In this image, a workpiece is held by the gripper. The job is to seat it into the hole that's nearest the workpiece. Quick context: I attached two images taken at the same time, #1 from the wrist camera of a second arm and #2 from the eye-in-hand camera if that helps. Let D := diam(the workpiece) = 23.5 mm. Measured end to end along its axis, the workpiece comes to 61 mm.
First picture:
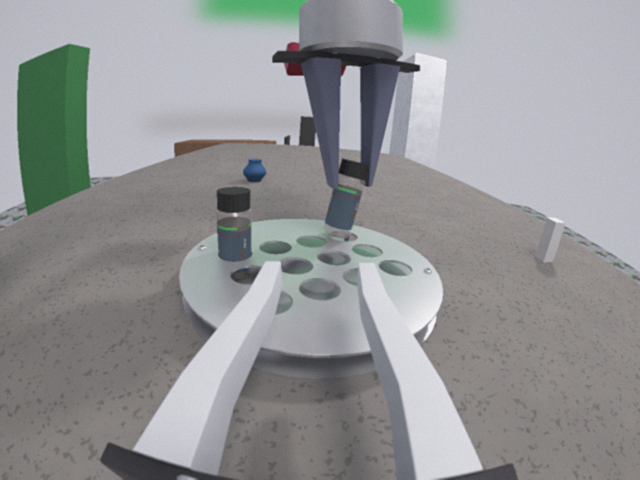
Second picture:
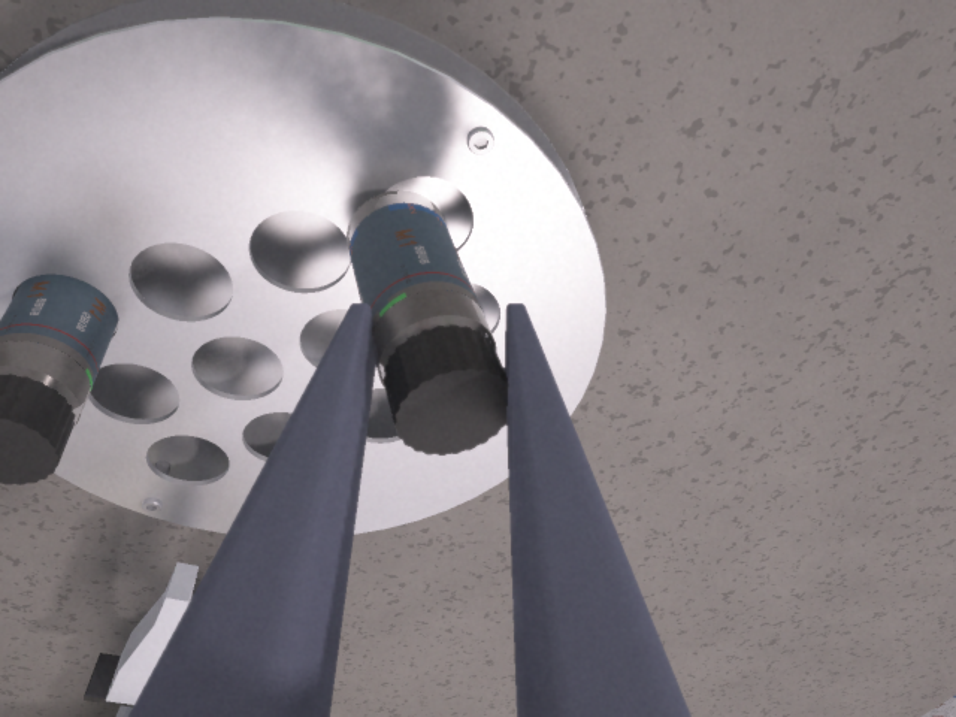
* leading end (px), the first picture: (336, 233)
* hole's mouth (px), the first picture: (343, 235)
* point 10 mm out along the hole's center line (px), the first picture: (344, 224)
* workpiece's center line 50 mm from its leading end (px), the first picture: (351, 175)
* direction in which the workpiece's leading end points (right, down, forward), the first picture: [-0.24, 0.91, 0.33]
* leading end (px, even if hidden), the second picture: (394, 230)
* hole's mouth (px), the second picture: (423, 222)
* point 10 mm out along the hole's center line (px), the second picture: (425, 246)
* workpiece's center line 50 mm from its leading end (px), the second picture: (441, 372)
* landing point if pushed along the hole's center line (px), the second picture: (394, 223)
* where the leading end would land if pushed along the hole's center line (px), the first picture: (335, 236)

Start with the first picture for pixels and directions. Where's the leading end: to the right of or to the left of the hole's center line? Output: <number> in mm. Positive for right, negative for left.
-6

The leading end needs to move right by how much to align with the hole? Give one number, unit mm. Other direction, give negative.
+6

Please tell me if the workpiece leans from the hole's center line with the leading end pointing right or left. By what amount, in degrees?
left, 8.7 degrees

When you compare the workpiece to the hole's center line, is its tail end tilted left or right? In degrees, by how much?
right, 8.7 degrees

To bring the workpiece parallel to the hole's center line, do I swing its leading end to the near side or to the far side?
far side

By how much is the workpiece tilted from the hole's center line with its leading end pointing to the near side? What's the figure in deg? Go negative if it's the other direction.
+3.9

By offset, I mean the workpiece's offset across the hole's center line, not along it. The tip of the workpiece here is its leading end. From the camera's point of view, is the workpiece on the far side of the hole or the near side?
The near side

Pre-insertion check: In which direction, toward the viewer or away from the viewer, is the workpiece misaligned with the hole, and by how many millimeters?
Toward the viewer, 3 mm
